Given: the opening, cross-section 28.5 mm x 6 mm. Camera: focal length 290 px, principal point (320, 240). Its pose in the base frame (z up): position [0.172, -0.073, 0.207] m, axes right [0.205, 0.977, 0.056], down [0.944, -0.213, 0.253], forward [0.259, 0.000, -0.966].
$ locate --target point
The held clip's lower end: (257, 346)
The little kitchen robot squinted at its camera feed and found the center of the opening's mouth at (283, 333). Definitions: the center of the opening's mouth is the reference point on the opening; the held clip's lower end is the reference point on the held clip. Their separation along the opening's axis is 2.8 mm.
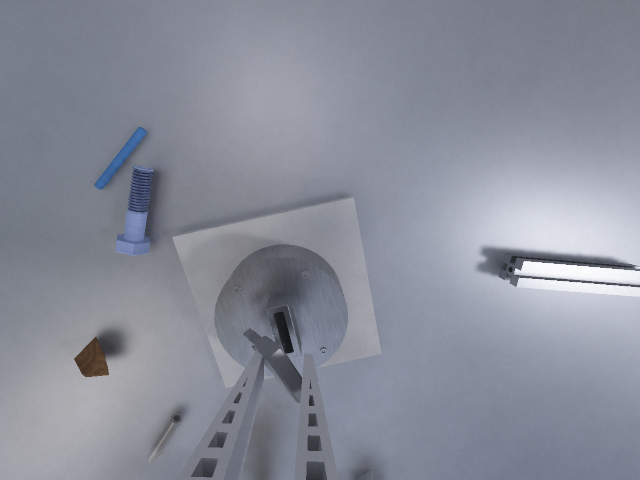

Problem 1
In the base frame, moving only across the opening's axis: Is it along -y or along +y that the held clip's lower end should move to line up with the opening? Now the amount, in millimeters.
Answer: 16.8 mm +y
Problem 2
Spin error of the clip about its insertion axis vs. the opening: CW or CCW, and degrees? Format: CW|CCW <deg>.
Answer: CCW 16
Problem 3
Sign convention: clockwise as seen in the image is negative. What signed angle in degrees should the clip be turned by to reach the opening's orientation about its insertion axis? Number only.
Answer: -16
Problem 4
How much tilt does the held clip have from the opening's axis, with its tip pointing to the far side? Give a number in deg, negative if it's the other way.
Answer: 20
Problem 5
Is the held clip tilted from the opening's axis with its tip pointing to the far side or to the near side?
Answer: far side
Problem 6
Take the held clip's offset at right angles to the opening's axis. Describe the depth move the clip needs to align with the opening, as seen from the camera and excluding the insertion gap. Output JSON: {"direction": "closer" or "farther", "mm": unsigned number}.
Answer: {"direction": "closer", "mm": 9.8}
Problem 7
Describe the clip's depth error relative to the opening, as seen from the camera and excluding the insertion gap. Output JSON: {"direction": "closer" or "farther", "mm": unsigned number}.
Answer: {"direction": "farther", "mm": 9.8}
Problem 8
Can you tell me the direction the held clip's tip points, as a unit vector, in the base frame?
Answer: [0.10, -0.52, -0.85]
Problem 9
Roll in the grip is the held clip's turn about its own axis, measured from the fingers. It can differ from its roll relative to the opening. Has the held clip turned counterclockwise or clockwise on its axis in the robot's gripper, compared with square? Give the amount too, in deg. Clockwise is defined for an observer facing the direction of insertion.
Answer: 36° counterclockwise
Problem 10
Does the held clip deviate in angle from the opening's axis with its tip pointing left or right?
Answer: left
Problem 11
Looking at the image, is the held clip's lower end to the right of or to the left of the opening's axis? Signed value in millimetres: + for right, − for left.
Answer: -14.0
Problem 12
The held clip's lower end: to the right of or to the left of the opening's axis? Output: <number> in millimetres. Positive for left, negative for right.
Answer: 14.0
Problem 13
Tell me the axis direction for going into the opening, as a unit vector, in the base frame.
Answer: [0.00, 0.00, -1.00]
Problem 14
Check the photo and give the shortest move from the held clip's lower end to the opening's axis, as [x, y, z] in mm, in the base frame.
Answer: [-3.4, 16.8, 0.0]
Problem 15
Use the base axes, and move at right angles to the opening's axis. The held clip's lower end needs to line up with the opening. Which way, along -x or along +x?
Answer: -x
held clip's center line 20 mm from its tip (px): (270, 358)
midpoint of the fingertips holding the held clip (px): (283, 366)
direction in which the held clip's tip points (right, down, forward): [-0.54, -0.01, 0.84]
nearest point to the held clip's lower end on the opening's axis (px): (283, 335)
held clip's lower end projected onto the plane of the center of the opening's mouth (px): (258, 343)
